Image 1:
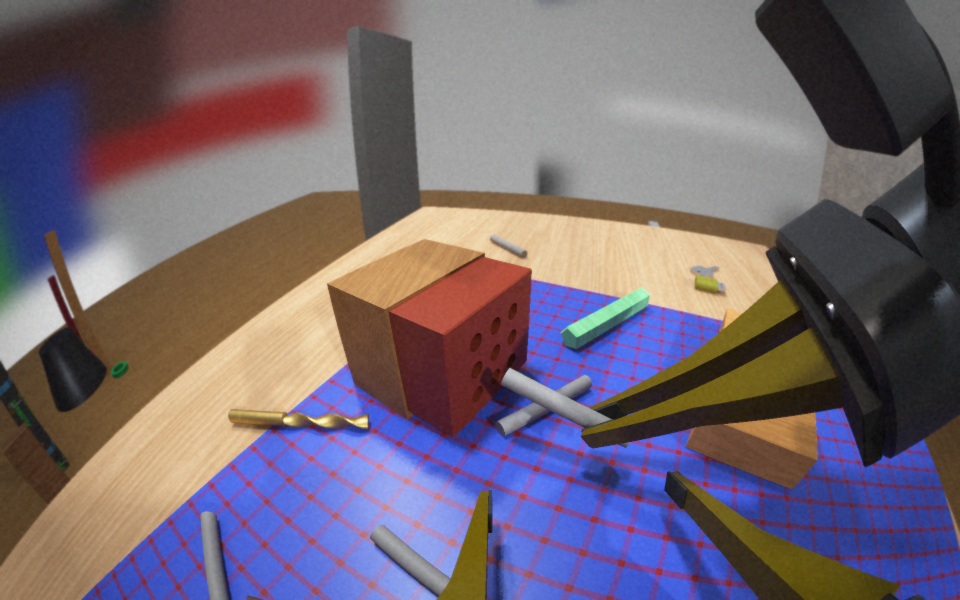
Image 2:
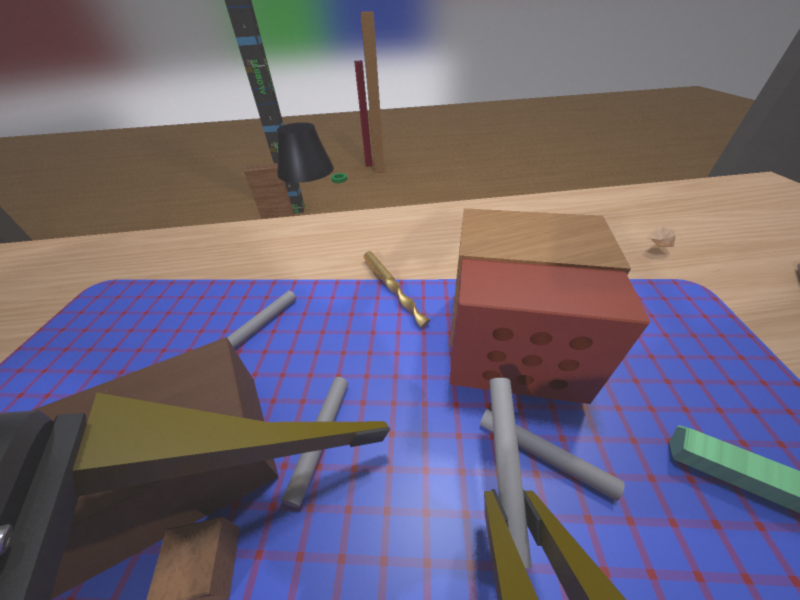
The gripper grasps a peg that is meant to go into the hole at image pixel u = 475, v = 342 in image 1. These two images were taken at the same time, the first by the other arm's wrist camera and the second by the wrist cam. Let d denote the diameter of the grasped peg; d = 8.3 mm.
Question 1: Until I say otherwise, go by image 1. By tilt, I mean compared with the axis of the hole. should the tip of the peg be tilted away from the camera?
yes

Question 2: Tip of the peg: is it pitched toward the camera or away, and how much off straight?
Toward, 13°

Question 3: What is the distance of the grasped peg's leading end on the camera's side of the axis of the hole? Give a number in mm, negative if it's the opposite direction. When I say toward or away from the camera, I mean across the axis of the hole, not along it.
-9

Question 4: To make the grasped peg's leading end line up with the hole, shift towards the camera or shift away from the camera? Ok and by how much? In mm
towards, 9 mm

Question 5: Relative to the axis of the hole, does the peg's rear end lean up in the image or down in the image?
down

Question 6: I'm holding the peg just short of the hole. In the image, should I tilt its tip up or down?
Down
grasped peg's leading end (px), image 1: [505, 376]
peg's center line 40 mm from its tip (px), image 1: [588, 419]
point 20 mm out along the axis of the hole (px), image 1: [516, 358]
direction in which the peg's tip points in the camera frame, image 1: [-0.85, -0.42, 0.32]
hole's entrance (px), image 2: [502, 334]
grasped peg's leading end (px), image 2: [499, 381]
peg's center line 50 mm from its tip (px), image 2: [514, 527]
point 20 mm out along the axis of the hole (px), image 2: [505, 374]
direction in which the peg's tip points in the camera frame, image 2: [0.07, -0.83, 0.55]
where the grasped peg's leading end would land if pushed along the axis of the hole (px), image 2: [498, 352]
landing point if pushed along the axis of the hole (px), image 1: [477, 364]

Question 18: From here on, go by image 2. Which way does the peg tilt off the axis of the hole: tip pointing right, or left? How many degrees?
left, 3°
